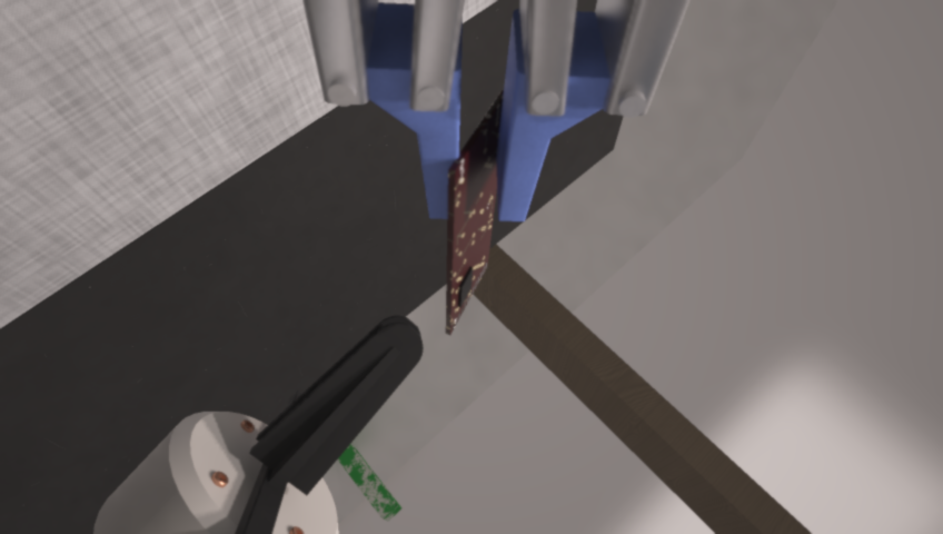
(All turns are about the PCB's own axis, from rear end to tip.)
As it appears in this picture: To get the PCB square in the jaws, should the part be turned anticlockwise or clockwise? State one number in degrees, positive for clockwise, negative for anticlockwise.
-24
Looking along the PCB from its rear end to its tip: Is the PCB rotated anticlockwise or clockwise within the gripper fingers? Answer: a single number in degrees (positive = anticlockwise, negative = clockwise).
-24
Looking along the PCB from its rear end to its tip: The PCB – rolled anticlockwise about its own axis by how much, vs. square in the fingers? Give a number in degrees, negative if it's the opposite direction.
-24
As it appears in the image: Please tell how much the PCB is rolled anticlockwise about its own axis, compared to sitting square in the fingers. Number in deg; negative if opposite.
-24
